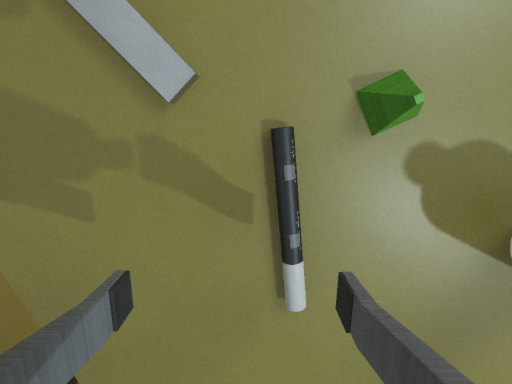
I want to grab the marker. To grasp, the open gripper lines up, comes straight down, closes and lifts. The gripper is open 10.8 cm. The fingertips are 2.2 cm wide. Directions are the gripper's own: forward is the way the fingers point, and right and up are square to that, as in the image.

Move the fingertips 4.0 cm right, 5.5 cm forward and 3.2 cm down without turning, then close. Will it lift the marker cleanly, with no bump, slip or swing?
No.

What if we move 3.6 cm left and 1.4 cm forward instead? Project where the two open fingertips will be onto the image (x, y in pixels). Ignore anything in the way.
(80, 274) and (267, 275)

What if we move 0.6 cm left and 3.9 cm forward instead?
(147, 255) and (310, 256)
